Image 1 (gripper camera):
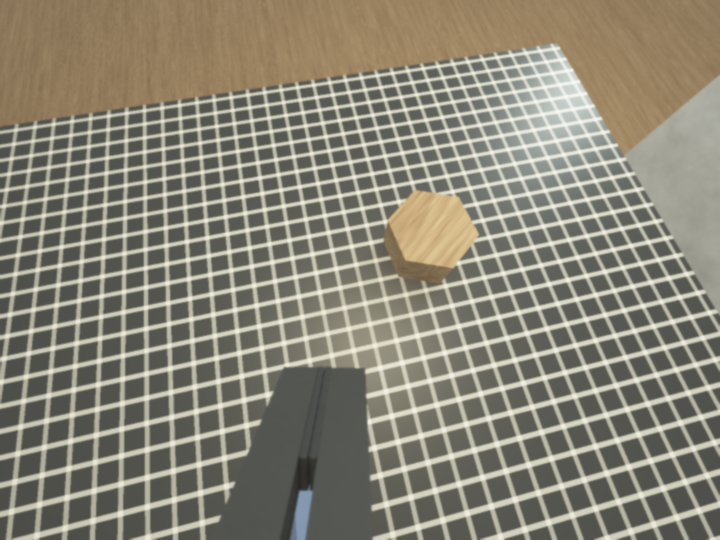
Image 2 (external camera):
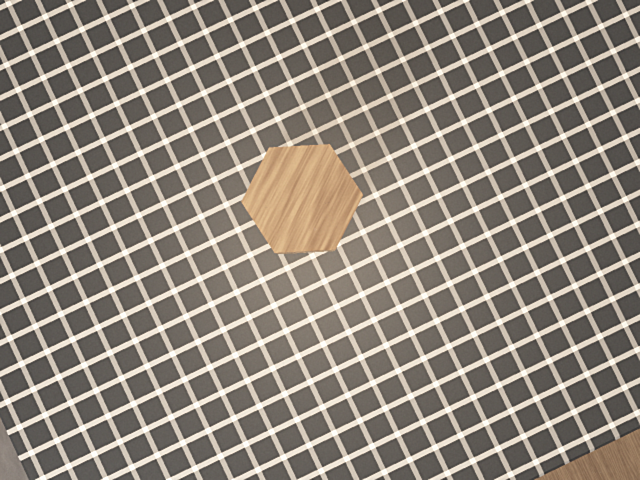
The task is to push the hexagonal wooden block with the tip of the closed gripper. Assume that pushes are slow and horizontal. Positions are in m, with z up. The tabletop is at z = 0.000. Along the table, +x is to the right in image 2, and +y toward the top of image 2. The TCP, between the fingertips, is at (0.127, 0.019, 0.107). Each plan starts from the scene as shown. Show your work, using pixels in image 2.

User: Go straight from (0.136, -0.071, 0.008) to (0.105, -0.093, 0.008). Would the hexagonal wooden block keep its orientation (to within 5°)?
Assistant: Center of mass: (302, 201)
Path: (393, 167) to (335, 208)
Looking along the push, its line passes 0.013 m left of the center of mass.
Pushing on the left turns it clockwise.
Answer: No.

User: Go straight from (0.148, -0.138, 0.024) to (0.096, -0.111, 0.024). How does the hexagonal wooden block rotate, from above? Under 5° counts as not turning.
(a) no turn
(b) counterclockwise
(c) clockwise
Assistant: Center of mass: (302, 201)
Path: (422, 293) to (320, 241)
Looking along the push, its line passes 0.015 m left of the center of mass.
Pushing on the left turns it clockwise.
Answer: c

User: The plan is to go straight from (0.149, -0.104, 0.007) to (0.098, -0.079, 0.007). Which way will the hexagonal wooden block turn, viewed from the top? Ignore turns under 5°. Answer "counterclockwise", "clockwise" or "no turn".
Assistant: Center of mass: (302, 201)
Path: (418, 230) to (323, 182)
Looking along the push, its line passes 0.015 m right of the center of mass.
Pushing on the right turns it counterclockwise.
Answer: counterclockwise

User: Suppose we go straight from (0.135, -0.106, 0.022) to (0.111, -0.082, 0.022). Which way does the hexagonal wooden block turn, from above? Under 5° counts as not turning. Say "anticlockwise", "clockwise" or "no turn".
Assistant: Center of mass: (302, 201)
Path: (395, 231) to (349, 186)
Looking along the push, its line passes 0.022 m right of the center of mass.
Pushing on the right turns it counterclockwise.
Answer: anticlockwise
